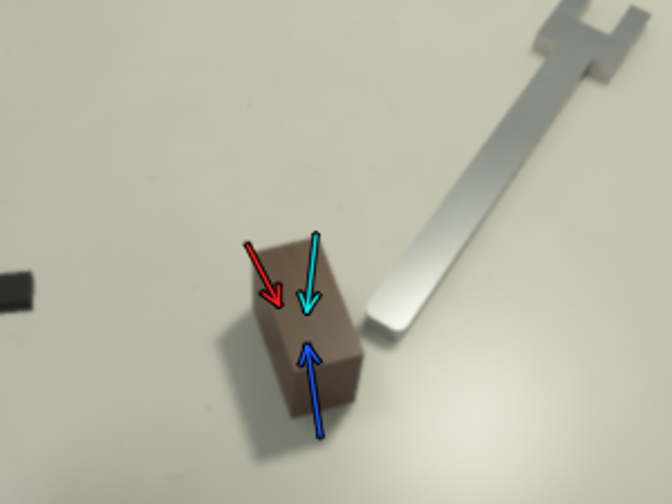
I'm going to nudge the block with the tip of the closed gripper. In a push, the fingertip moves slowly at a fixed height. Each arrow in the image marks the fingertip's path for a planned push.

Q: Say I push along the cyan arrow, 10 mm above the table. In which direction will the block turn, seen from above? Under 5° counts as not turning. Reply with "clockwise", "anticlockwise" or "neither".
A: neither
